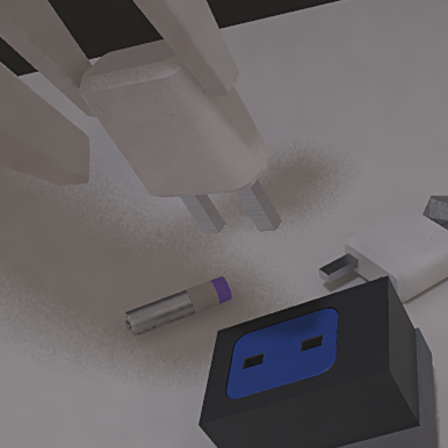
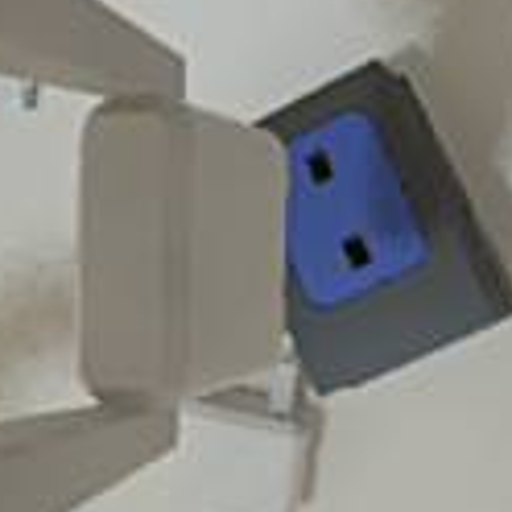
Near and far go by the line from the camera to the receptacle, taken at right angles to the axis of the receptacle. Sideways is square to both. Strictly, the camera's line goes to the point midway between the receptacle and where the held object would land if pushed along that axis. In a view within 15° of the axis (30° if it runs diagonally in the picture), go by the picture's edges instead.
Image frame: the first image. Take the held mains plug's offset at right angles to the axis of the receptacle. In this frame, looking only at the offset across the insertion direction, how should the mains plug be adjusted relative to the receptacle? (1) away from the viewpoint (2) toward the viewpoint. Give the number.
1
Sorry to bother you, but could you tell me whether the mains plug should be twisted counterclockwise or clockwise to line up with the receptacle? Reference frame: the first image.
Counterclockwise
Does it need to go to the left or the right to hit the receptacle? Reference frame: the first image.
left
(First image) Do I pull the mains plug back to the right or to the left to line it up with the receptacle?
left
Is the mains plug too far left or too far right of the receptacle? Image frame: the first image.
right
